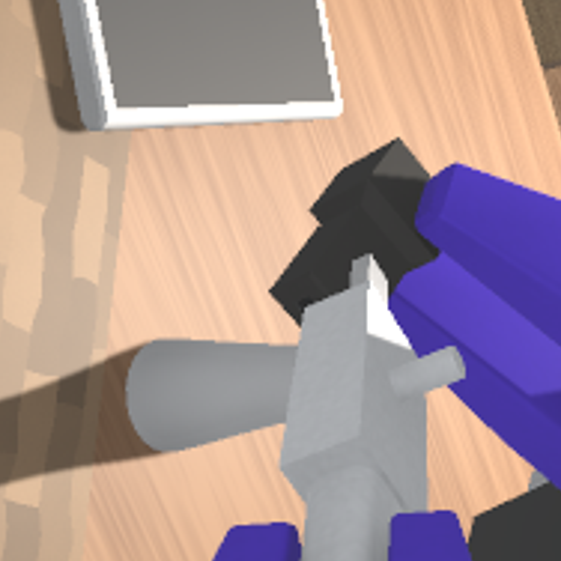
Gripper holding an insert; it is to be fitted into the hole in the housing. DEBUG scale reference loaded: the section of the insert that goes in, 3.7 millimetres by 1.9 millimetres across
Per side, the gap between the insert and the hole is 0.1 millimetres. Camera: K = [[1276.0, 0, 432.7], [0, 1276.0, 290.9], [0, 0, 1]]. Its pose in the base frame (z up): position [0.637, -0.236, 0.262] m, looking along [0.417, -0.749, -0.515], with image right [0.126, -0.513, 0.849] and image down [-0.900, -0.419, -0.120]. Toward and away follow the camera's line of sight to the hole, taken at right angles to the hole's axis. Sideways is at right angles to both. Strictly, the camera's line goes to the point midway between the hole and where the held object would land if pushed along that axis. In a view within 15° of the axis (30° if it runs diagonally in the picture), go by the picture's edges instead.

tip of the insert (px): (370, 271)
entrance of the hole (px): (315, 314)
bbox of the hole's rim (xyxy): [296, 297, 334, 331]
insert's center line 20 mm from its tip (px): (361, 404)
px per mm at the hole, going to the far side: 6.2
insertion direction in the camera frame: [0.38, -0.62, 0.68]
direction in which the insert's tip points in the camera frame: [0.00, -0.55, 0.83]
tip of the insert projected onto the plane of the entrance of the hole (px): (379, 257)
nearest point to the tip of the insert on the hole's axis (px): (305, 328)
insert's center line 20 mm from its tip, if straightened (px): (270, 417)
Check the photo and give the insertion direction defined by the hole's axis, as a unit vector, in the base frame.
[0.89, -0.45, 0.05]
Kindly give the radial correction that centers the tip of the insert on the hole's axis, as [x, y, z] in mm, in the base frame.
[-2.2, -5.5, -11.3]
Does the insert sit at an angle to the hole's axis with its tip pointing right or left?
left
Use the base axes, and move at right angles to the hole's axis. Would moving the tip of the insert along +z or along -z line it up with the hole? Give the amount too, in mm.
-z, 11 mm
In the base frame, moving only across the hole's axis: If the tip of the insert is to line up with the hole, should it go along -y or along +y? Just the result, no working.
-y
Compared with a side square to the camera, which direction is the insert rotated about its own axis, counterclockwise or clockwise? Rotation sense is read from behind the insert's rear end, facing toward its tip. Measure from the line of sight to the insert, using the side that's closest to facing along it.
counterclockwise
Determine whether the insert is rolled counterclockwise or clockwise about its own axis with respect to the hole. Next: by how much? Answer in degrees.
Unclear from this view: somewhere between 24° clockwise and 7° counterclockwise. A closer look or another angle would help.
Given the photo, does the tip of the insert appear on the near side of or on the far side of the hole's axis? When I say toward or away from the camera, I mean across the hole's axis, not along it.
near side
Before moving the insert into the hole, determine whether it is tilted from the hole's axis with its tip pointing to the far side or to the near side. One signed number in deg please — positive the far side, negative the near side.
+19
